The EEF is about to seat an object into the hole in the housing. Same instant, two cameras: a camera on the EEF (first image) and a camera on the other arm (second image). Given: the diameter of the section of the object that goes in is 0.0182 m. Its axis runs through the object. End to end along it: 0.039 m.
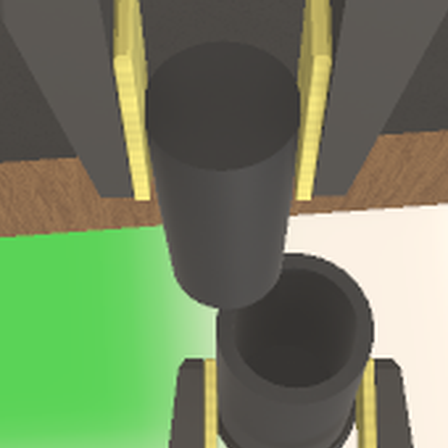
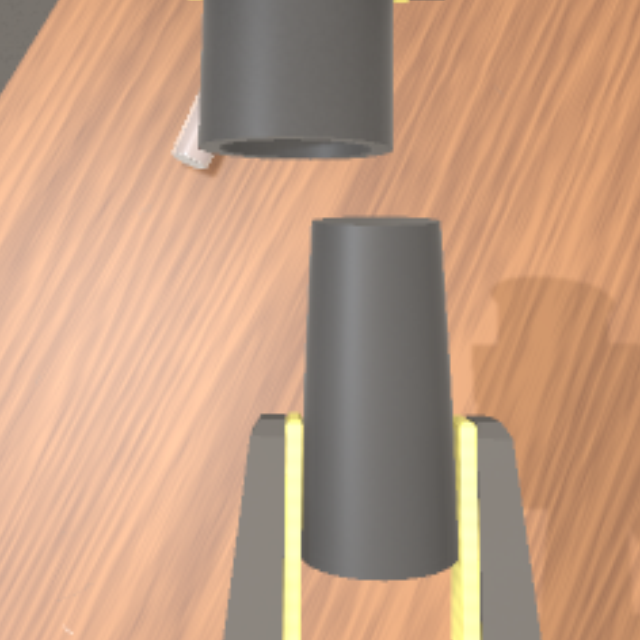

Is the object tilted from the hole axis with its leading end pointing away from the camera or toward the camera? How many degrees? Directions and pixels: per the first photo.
Toward, 7.4 deg
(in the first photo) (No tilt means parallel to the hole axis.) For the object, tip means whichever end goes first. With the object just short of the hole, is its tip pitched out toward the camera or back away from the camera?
Out toward the camera
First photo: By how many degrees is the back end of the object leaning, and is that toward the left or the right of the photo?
1.6°, toward the left.
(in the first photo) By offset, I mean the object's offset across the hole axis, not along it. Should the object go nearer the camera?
Yes
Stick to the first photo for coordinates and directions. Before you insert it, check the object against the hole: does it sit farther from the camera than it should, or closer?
Farther
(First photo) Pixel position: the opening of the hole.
[295, 326]
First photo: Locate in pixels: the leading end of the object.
[226, 259]
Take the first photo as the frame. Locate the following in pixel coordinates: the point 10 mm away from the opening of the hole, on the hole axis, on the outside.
[298, 304]
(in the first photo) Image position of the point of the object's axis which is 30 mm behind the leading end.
[223, 146]
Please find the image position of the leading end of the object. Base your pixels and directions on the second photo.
[376, 220]
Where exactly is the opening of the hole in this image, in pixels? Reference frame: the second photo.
[295, 149]
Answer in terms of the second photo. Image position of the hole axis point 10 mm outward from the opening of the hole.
[294, 233]
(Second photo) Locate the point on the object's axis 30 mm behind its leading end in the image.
[378, 473]
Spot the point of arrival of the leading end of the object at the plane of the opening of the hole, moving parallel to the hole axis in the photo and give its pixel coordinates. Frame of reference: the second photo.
[375, 157]
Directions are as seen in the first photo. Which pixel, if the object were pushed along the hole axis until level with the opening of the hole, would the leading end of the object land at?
[226, 278]
